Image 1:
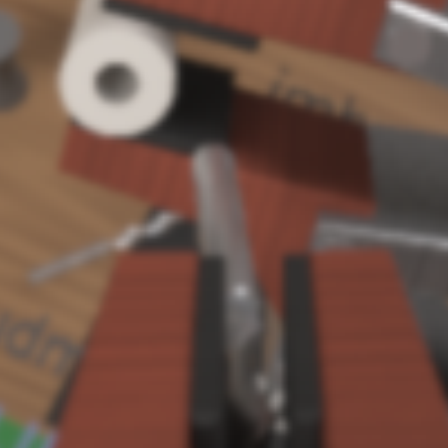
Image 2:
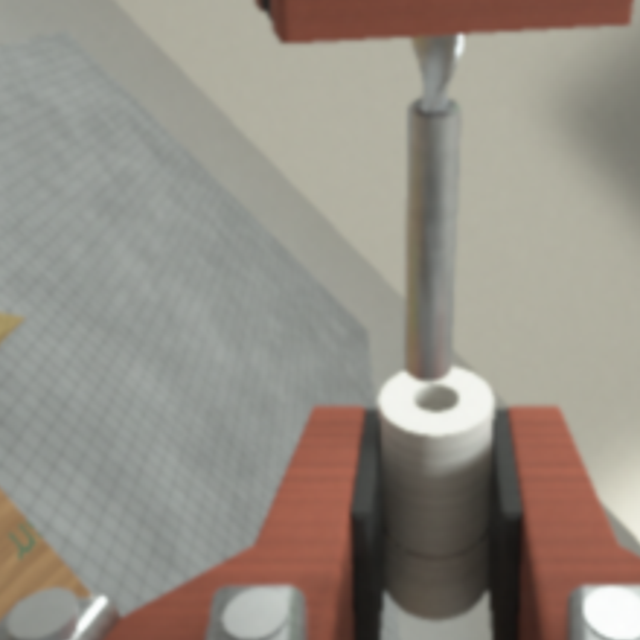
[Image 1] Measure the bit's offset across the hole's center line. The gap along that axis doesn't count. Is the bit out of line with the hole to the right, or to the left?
right

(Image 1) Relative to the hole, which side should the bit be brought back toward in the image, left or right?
Left

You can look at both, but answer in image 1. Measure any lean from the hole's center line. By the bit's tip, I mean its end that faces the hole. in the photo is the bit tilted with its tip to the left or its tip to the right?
left

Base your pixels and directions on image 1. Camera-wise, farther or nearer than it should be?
Farther

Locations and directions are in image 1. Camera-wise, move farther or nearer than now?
Nearer
